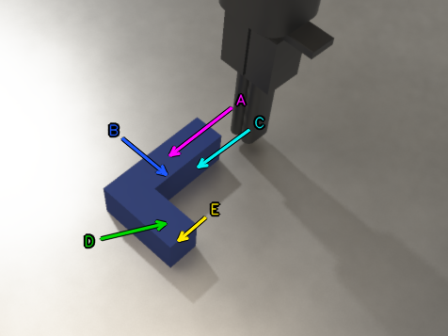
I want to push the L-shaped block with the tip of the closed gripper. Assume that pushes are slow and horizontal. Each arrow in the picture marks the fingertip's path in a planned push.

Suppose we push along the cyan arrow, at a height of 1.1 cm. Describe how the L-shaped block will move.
It slides along with almost no turn.

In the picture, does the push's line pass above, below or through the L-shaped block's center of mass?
Through it

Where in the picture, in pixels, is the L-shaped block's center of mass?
(163, 189)

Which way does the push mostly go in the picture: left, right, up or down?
left

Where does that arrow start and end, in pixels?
From (248, 130) to (198, 166)
